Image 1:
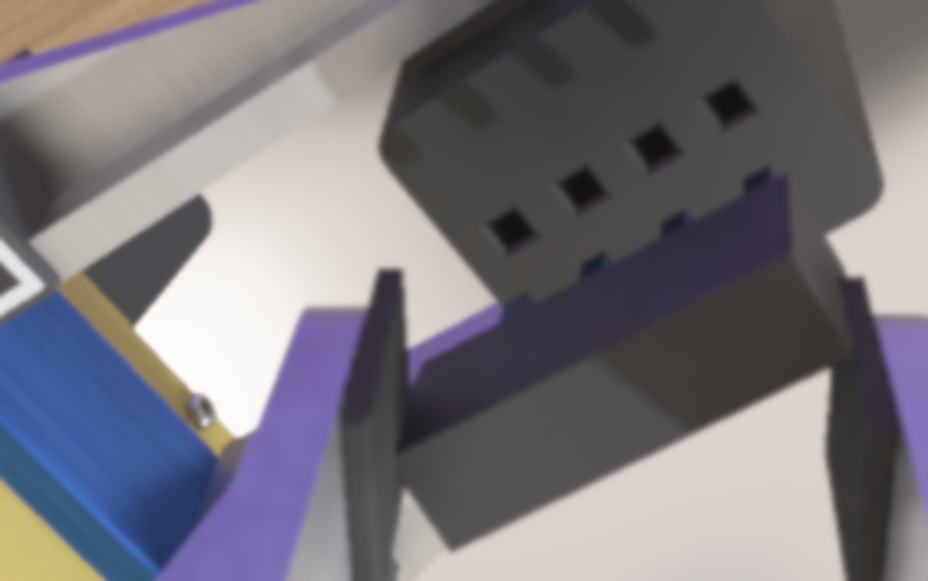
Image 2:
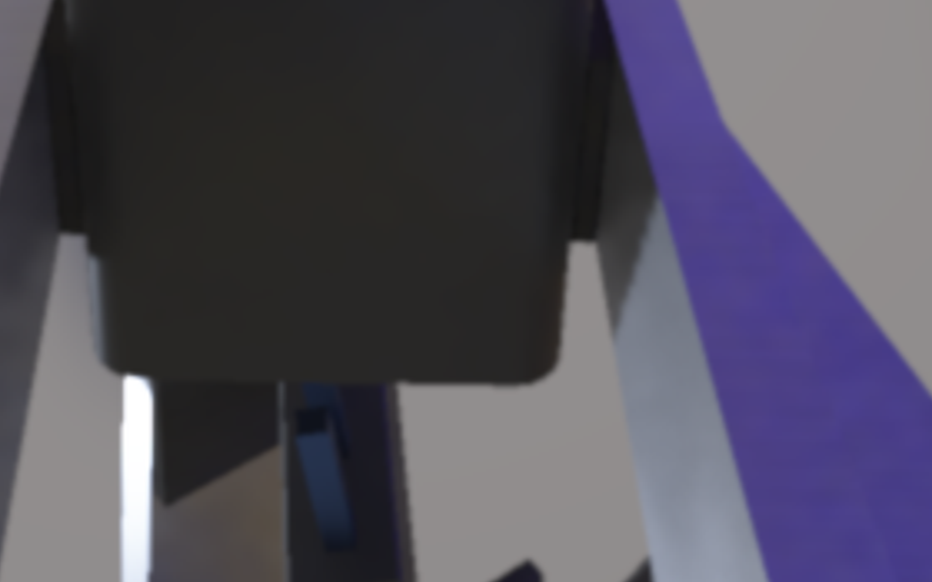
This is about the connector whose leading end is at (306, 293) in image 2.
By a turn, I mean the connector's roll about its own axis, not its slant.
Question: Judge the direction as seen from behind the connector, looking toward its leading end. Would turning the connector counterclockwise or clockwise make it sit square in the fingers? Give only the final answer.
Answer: Clockwise
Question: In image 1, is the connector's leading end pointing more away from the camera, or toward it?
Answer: Away
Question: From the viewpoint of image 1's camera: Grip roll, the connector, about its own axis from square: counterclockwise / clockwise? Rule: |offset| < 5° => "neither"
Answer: Counterclockwise
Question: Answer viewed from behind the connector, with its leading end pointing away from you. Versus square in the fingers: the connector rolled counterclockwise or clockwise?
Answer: Counterclockwise
